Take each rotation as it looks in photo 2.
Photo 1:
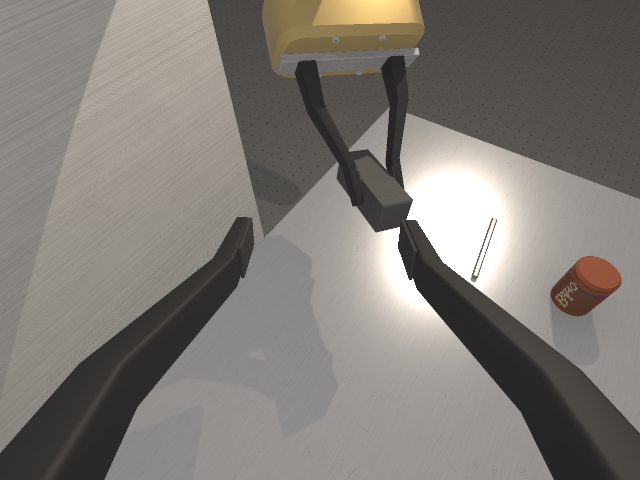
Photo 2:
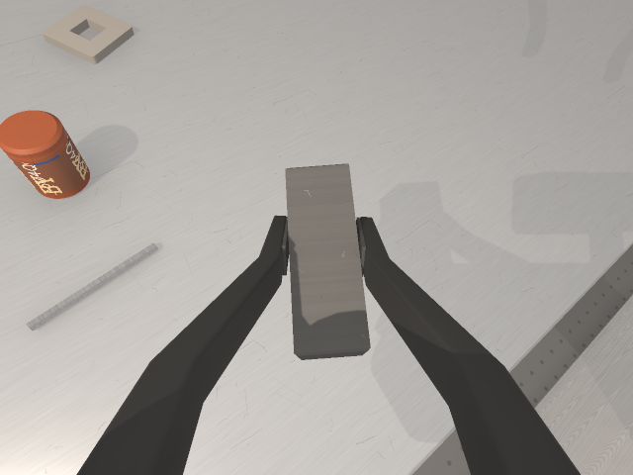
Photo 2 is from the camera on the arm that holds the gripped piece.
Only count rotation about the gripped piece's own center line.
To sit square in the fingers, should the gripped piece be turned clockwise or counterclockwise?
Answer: clockwise
